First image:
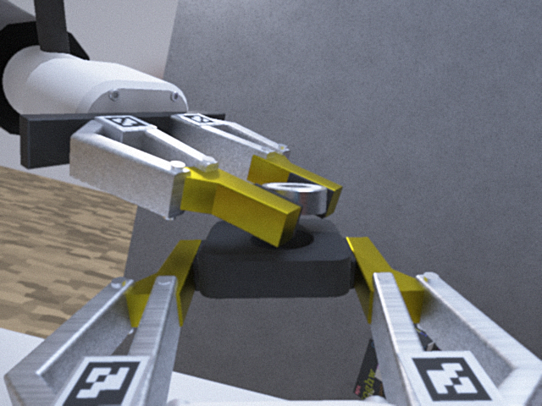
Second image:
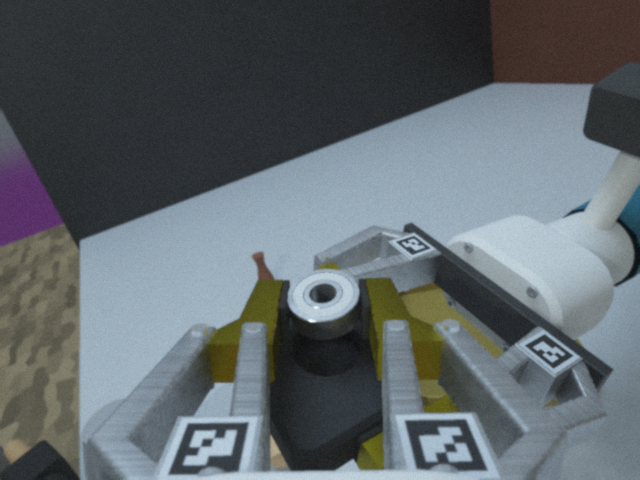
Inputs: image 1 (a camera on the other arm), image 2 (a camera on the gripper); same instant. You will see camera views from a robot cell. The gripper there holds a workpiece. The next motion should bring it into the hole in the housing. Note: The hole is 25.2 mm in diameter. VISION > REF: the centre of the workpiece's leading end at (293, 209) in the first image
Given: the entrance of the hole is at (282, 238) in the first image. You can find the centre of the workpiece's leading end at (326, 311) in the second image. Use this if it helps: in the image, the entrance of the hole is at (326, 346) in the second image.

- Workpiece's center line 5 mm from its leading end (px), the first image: (293, 196)
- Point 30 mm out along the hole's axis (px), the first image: (281, 162)
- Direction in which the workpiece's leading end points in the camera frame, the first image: [-0.03, 0.99, 0.15]
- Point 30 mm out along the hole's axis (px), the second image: (325, 283)
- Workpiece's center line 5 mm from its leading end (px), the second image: (324, 301)
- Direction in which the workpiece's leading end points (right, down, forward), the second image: [0.12, 0.78, 0.61]
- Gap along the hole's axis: 12.4 mm
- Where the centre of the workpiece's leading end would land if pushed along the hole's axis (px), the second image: (326, 335)
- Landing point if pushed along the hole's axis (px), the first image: (293, 240)
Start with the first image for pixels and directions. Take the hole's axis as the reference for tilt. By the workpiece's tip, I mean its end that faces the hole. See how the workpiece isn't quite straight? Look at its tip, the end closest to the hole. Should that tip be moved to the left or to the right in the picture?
Right
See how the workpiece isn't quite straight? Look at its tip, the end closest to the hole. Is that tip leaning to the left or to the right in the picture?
Left
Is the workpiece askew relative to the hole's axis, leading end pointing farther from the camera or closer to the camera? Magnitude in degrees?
5° closer
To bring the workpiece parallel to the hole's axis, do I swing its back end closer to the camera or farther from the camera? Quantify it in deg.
5° closer
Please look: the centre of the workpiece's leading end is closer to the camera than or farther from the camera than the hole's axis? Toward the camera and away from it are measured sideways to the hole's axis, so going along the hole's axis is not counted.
Closer
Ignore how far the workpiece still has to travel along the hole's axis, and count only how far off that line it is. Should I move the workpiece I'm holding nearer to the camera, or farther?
I should move it farther.
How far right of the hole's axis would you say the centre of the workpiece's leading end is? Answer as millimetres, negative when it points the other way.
4.2
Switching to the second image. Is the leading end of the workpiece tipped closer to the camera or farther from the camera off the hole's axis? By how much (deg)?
0°
